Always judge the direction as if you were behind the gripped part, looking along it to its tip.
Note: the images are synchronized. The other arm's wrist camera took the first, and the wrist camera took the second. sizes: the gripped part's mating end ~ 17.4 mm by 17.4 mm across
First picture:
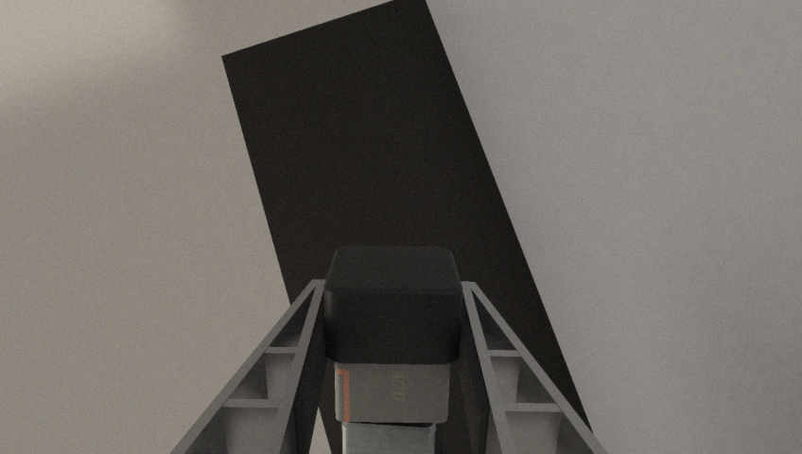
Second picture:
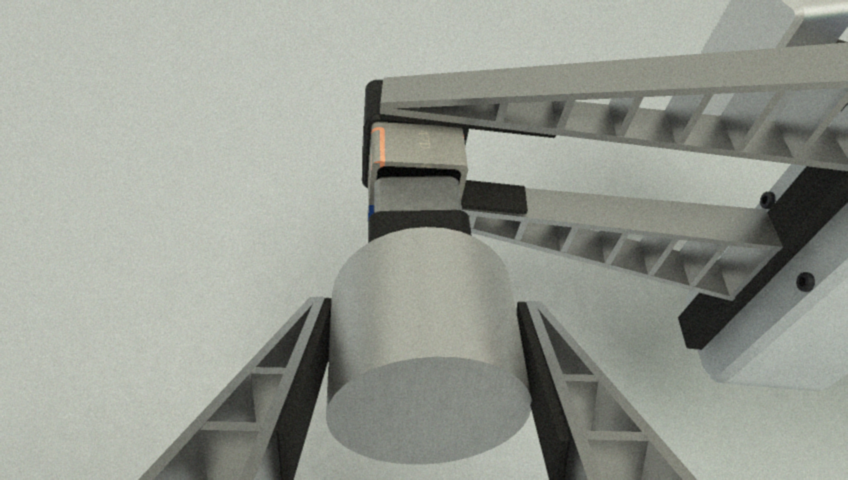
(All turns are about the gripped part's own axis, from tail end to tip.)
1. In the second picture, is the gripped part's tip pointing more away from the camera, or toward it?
away

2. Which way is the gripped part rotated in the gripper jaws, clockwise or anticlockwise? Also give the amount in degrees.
1.6° clockwise
